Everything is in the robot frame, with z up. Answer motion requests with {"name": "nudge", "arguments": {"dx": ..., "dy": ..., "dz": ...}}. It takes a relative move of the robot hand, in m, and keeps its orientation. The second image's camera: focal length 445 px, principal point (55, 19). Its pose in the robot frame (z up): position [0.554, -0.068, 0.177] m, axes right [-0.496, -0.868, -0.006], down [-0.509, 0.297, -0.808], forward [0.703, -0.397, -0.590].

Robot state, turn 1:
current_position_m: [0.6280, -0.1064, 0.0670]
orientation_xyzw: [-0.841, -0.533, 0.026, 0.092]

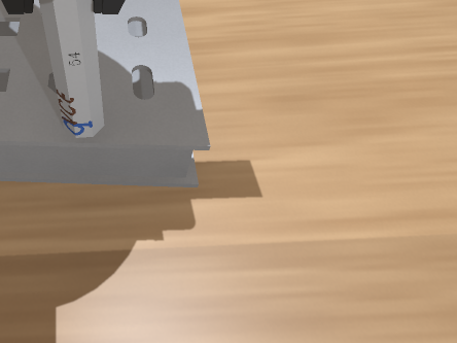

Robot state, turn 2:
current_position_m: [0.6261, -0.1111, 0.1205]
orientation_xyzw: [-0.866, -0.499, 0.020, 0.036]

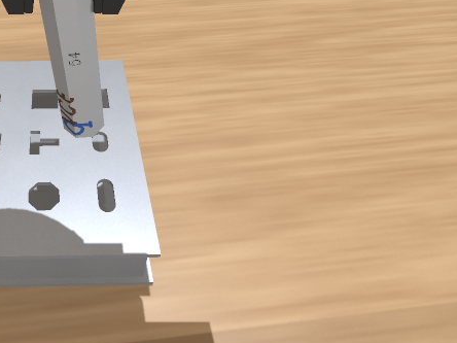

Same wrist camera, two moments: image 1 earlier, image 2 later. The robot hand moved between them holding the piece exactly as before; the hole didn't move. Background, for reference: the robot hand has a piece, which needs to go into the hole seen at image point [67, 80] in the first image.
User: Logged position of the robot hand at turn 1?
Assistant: [0.6280, -0.1064, 0.0670]
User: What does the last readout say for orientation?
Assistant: [-0.866, -0.499, 0.020, 0.036]
